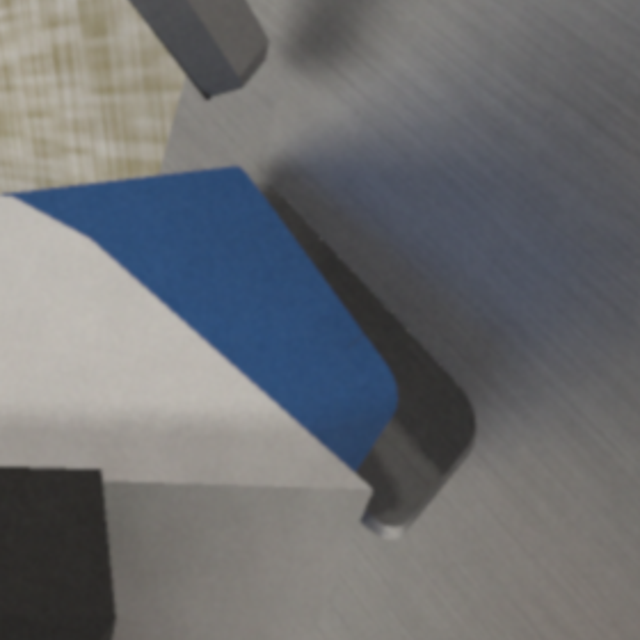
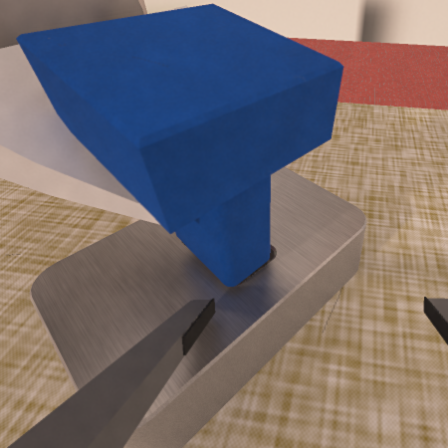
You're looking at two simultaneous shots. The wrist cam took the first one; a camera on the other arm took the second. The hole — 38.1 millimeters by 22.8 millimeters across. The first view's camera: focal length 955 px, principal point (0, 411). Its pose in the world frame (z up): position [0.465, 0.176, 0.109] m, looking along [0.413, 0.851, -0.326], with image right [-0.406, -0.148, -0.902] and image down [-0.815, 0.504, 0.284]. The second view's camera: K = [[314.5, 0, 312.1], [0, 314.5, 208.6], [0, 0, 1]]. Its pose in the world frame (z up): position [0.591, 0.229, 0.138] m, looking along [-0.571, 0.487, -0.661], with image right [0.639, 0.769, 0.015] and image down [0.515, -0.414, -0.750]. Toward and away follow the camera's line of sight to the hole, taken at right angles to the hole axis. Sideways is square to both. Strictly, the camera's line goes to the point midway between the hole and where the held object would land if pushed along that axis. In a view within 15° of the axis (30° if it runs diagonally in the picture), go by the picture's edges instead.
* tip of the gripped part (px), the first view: (277, 332)
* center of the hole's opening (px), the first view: (319, 358)
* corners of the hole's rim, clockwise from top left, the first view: (255, 177), (482, 421), (384, 543), (204, 314)
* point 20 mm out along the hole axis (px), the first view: (171, 408)
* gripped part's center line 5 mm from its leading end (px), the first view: (237, 339)
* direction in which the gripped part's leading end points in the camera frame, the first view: [0.95, -0.17, 0.26]
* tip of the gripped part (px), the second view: (222, 244)
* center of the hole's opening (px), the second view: (227, 244)
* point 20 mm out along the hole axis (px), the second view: (219, 208)
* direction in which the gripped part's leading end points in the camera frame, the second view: [-0.10, 0.68, 0.73]
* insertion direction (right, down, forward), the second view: [-0.01, 0.75, 0.66]
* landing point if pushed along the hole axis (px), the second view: (224, 252)
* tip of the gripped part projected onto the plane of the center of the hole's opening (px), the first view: (315, 320)
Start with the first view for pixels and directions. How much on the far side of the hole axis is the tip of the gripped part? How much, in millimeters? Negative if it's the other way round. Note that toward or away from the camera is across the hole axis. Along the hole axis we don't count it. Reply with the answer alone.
-1
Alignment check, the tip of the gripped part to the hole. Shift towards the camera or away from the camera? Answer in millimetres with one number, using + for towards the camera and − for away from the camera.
-1
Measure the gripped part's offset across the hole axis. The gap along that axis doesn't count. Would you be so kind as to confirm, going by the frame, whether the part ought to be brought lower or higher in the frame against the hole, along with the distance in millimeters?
Lower, 4 mm
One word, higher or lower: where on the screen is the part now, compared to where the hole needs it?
higher
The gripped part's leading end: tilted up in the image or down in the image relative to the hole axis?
down
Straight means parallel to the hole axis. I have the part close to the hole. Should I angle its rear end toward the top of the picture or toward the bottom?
Bottom
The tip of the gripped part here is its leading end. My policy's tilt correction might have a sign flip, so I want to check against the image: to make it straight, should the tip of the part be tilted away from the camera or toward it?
The tip should be tilted away from the camera.
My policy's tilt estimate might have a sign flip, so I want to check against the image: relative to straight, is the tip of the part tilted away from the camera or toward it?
The tip is tilted toward the camera.
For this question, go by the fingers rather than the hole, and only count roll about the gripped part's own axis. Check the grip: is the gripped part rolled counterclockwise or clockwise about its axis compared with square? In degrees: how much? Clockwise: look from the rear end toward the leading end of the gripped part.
clockwise, 11 degrees
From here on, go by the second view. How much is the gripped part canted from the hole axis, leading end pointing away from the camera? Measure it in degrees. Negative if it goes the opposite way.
+7
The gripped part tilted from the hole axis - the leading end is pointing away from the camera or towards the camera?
away
